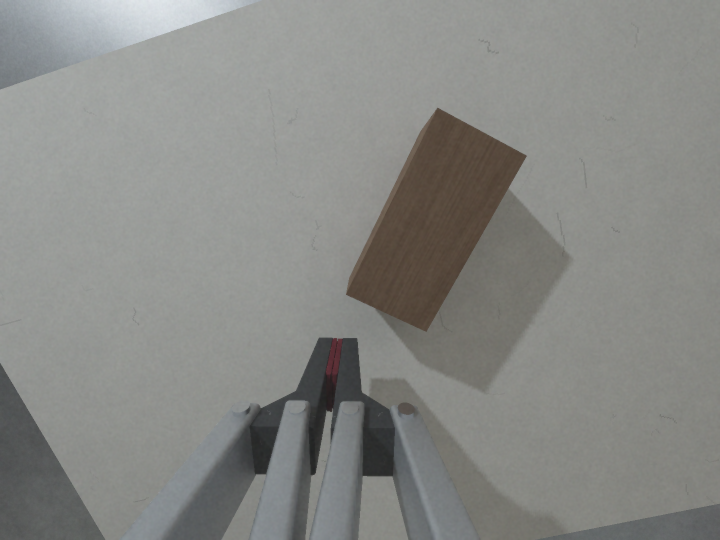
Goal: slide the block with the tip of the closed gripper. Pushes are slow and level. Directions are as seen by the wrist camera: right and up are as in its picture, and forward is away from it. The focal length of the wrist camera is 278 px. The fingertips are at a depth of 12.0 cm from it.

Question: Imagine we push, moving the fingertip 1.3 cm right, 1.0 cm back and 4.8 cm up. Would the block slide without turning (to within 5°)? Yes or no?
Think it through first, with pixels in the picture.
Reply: The push goes from (338, 354) to (368, 240).
In the picture, it goes mostly up.
The center of mass is at (423, 226).
The push's line passes left of the center of mass.
Pushing up, left of the center of mass, turns it clockwise.
Answer: No
